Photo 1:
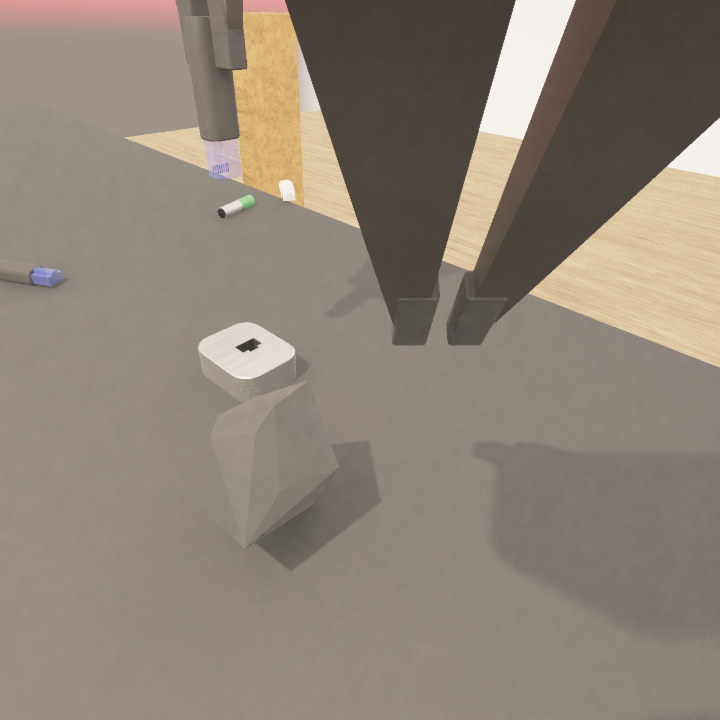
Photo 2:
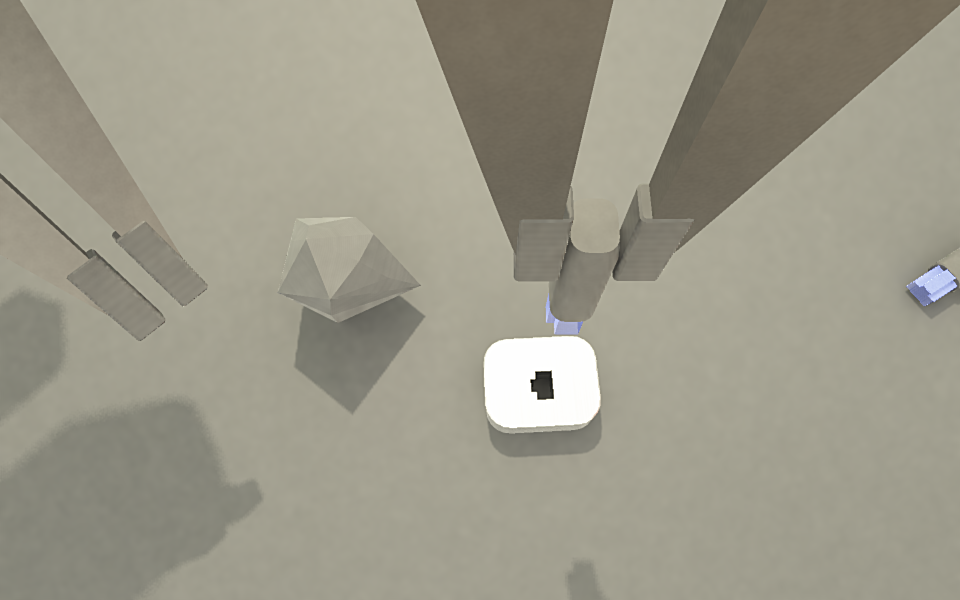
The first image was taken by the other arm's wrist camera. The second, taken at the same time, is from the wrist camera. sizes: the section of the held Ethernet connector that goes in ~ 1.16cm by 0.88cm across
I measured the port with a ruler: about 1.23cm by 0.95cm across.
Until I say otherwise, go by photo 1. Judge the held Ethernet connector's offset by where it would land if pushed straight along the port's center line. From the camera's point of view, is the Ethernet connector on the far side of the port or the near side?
The near side
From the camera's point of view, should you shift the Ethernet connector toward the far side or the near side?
The far side
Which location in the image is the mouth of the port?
[248, 345]
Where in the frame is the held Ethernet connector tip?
[225, 175]
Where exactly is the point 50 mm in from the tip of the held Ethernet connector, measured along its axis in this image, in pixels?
[206, 33]
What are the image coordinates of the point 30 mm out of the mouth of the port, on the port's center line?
[241, 295]
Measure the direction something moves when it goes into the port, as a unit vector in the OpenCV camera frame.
[-0.02, 0.81, 0.59]
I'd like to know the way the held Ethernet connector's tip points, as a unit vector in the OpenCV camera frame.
[-0.02, 0.81, 0.59]
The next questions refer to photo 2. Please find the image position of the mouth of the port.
[544, 385]
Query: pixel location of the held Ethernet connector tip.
[565, 315]
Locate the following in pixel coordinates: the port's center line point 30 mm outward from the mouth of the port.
[550, 366]
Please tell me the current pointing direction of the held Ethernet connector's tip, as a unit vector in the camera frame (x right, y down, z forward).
[0.01, 0.35, 0.94]
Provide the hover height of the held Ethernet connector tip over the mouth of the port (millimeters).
87.4 mm
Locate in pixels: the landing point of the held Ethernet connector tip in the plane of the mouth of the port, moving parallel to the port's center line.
[542, 385]
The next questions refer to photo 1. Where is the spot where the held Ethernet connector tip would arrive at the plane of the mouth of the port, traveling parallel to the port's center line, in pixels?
[249, 345]
